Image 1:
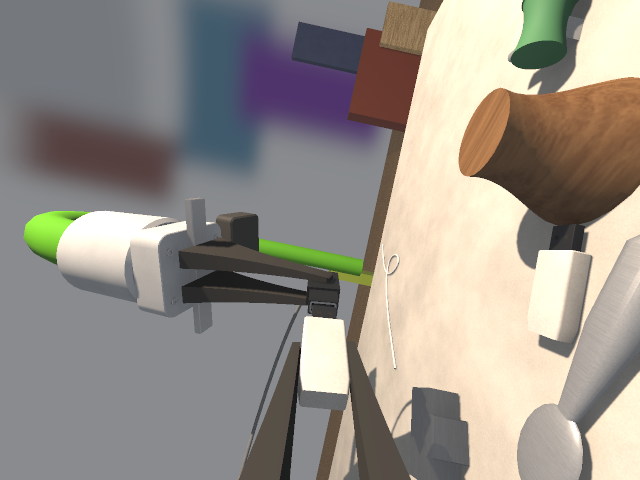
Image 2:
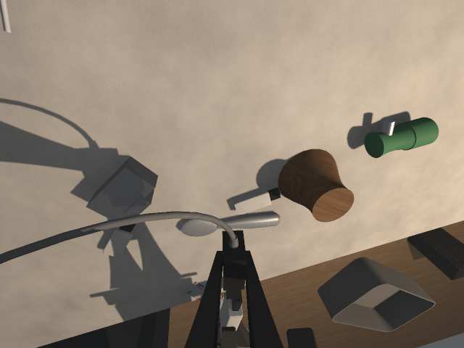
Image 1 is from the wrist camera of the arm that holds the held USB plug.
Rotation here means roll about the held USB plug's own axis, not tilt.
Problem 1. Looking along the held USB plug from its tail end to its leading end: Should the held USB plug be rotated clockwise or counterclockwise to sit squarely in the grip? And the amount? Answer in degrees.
counterclockwise, 7°
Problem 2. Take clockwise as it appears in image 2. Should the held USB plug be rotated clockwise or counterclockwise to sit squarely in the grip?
clockwise
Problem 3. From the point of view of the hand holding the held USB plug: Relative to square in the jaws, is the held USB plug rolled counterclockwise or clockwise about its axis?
clockwise
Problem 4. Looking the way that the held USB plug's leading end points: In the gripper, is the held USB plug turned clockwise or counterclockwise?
clockwise
